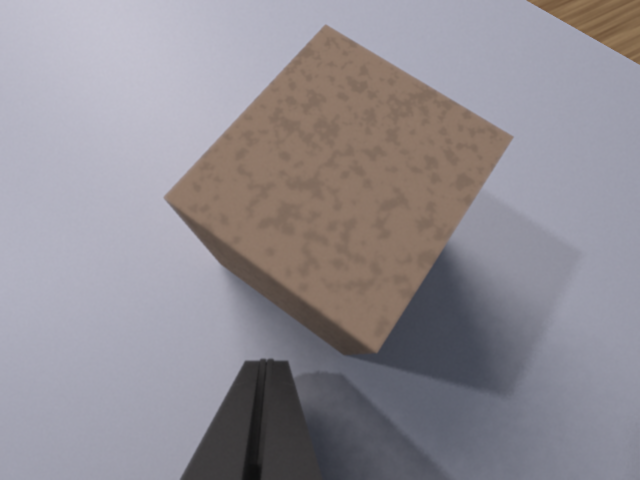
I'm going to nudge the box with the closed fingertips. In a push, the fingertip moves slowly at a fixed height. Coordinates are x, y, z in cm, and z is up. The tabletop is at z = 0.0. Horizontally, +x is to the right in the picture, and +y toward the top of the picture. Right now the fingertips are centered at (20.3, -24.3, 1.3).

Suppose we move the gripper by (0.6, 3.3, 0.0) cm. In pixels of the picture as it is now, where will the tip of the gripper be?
(290, 268)

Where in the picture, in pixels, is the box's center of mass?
(335, 214)

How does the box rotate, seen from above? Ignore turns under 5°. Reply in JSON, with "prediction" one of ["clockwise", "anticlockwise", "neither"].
{"prediction": "clockwise"}
